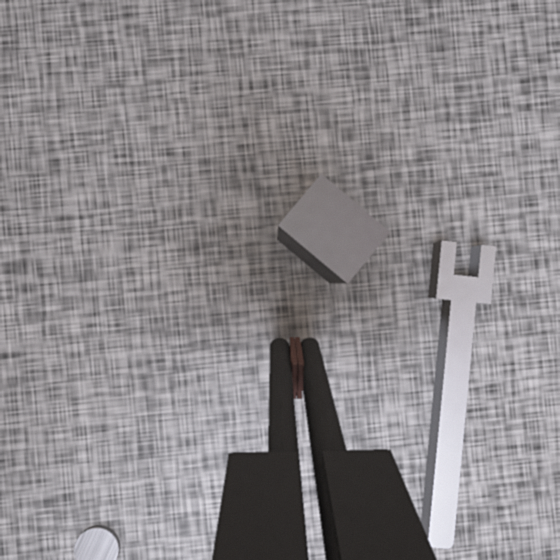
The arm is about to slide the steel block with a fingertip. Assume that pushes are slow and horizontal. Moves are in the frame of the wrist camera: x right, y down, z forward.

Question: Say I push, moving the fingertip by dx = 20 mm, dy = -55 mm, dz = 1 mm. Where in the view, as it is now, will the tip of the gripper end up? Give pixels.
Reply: (333, 246)

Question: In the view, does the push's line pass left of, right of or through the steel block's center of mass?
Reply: Right of it

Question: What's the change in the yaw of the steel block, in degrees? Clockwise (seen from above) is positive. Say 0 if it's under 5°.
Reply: -45
